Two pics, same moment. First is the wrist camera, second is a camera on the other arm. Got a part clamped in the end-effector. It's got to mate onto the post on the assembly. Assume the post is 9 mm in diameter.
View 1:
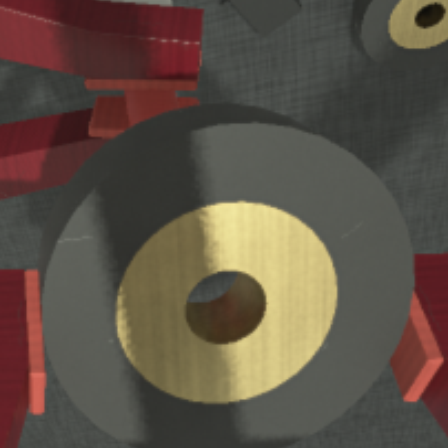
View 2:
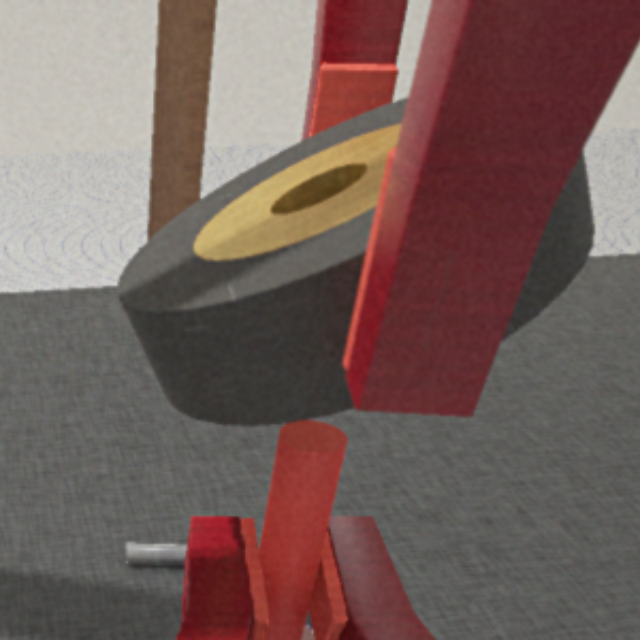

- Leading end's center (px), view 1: (201, 269)
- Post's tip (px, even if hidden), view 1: (169, 185)
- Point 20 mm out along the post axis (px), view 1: (188, 276)
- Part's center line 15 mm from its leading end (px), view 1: (225, 307)
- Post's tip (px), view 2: (313, 436)
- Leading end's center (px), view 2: (355, 307)
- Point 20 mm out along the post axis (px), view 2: (343, 287)
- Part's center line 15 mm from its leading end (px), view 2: (318, 190)
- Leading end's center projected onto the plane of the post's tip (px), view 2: (329, 426)
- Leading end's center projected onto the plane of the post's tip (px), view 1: (185, 196)
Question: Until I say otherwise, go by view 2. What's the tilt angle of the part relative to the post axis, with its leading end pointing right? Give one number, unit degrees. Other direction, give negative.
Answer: +26.7
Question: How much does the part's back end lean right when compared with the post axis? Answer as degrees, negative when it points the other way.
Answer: -26.7
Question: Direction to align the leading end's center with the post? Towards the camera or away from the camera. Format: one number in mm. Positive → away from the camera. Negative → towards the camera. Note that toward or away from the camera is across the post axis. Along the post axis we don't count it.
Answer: -3.5
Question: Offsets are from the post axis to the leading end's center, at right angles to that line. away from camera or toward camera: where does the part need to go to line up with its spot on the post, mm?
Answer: toward camera, 3.5 mm
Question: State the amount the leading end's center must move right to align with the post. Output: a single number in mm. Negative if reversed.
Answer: -1.9
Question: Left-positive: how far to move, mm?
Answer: 1.9 mm
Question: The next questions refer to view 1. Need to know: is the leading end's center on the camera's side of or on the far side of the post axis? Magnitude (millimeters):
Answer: Far side, 3.3 mm
